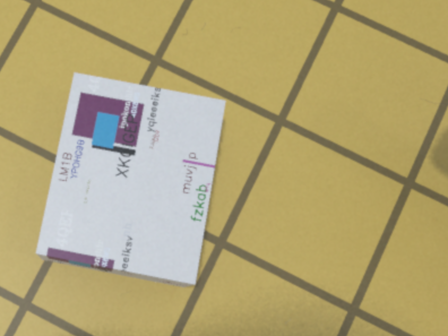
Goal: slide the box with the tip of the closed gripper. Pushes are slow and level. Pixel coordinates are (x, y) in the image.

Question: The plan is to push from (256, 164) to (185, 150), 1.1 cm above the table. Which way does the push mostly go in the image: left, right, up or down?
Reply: left

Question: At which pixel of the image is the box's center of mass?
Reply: (130, 183)

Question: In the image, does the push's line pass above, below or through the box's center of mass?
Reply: Above it

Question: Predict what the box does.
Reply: It slides, and turns counterclockwise by about 15° (seen from above).
